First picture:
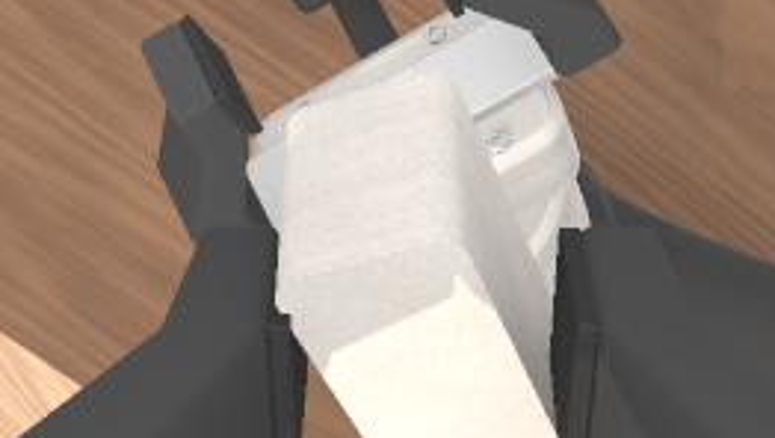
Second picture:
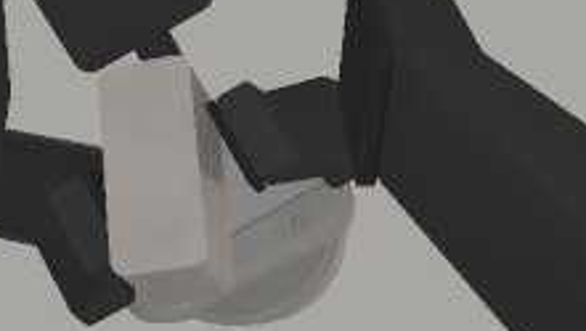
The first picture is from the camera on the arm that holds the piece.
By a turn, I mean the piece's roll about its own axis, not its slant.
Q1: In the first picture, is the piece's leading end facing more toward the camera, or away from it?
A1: Away
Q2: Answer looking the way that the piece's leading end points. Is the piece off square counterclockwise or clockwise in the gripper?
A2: Counterclockwise
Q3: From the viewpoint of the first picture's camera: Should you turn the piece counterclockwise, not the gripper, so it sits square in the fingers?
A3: No
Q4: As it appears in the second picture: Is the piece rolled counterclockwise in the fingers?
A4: No
